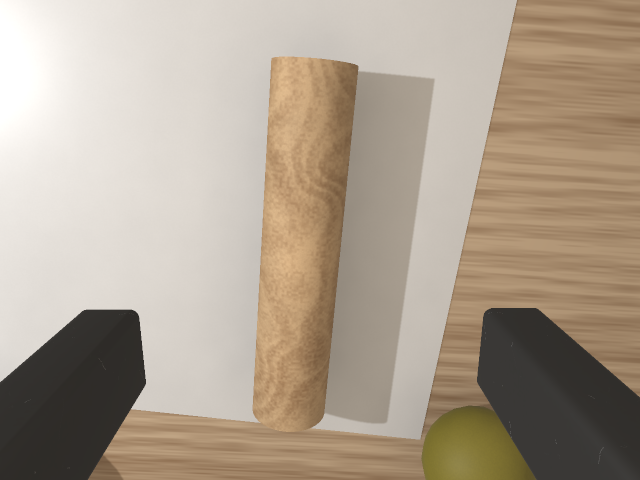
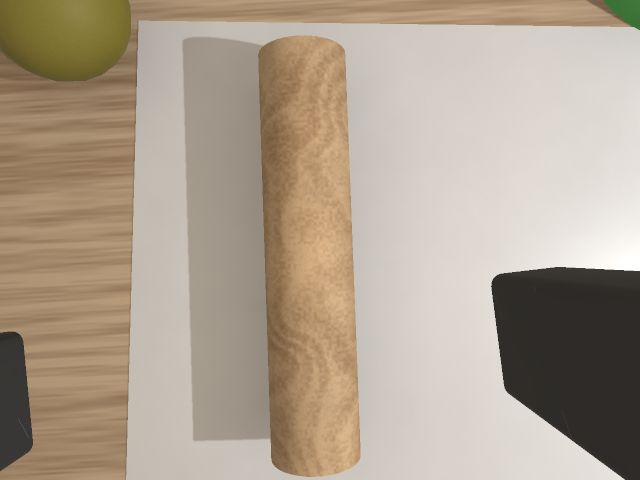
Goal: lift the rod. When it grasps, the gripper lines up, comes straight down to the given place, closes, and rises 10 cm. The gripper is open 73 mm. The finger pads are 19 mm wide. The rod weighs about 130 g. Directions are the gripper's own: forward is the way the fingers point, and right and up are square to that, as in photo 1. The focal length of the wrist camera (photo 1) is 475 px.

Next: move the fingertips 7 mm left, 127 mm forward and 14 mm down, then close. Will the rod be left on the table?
No

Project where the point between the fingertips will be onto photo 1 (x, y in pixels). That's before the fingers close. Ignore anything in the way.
(297, 248)

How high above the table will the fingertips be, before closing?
23 mm

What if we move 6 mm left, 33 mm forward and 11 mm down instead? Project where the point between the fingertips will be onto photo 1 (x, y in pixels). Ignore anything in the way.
(291, 327)

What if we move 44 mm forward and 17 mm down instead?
(312, 329)
